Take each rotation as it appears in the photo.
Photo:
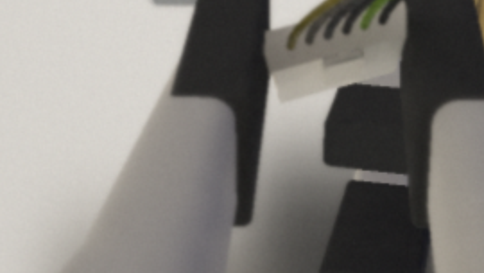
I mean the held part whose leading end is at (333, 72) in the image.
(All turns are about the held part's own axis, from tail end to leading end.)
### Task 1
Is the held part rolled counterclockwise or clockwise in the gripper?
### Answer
Counterclockwise
